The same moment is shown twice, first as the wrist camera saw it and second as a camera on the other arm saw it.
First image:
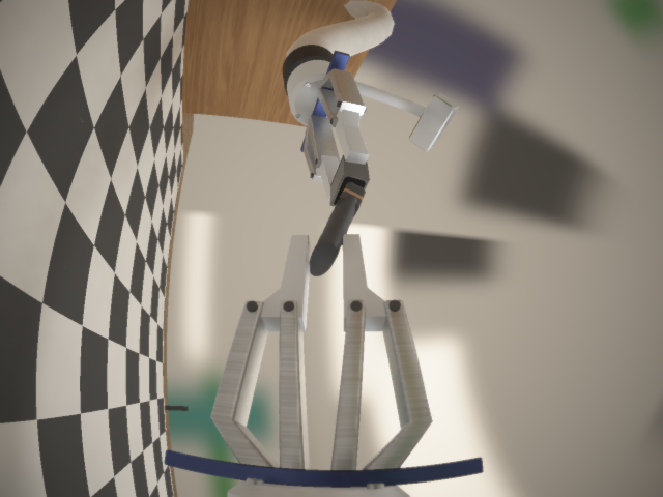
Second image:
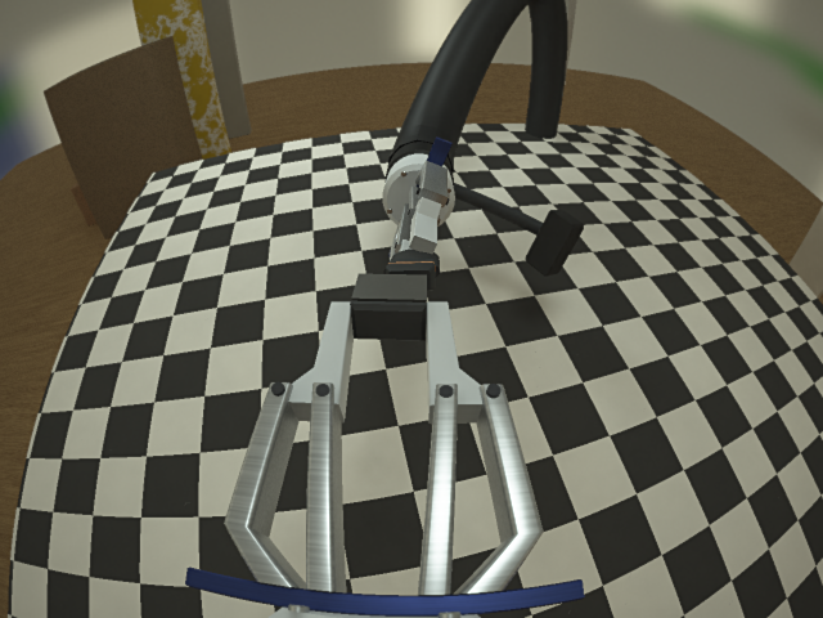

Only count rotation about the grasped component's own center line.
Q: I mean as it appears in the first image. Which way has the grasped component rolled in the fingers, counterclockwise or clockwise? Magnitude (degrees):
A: clockwise, 24°
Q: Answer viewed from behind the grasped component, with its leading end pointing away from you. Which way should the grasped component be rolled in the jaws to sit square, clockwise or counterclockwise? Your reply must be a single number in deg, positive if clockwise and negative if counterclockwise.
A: -24
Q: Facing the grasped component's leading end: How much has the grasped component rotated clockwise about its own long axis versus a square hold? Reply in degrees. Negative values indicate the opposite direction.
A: -24
